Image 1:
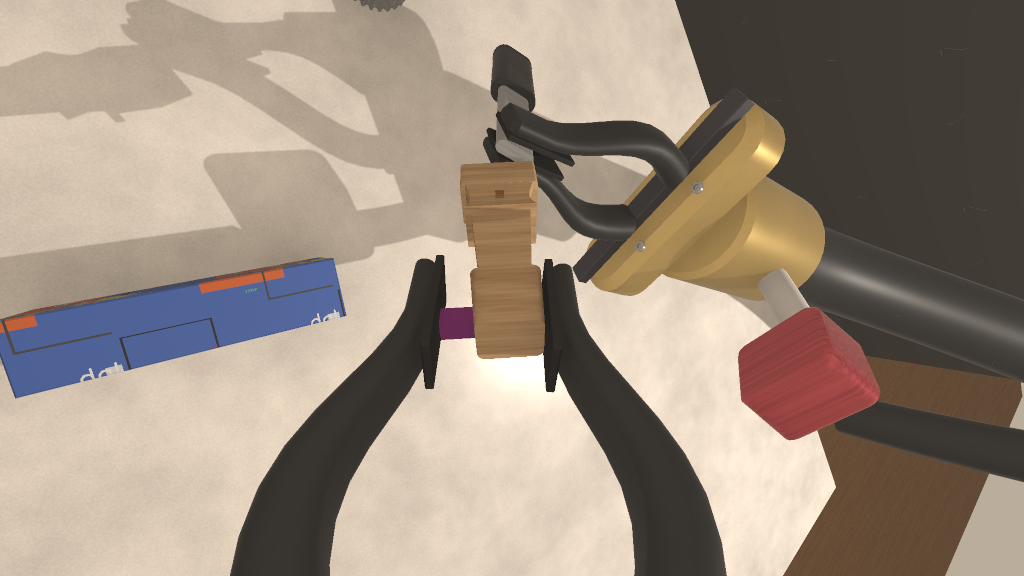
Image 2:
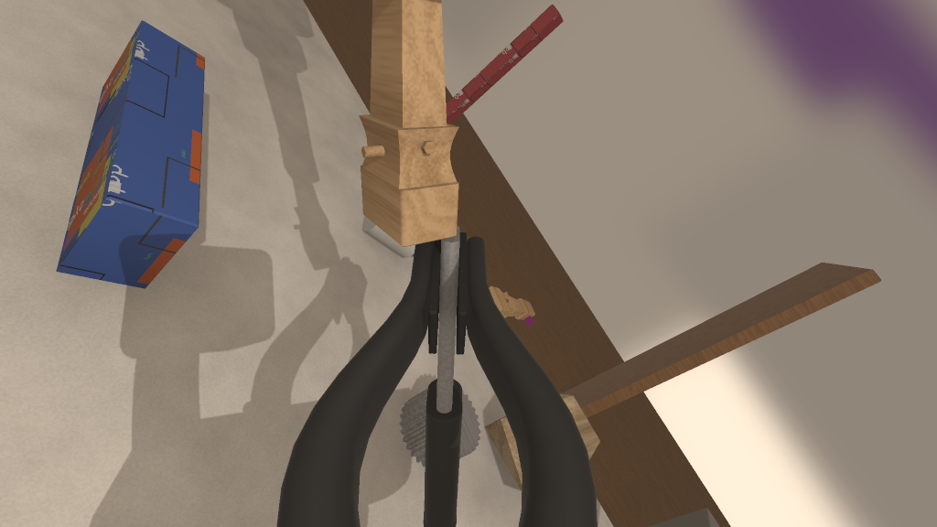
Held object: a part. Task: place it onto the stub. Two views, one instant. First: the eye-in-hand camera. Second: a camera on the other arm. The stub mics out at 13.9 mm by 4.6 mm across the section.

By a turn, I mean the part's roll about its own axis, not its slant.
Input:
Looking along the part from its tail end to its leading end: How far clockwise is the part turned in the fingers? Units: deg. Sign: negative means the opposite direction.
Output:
-4
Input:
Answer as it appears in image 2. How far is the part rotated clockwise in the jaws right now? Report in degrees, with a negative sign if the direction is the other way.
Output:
-4
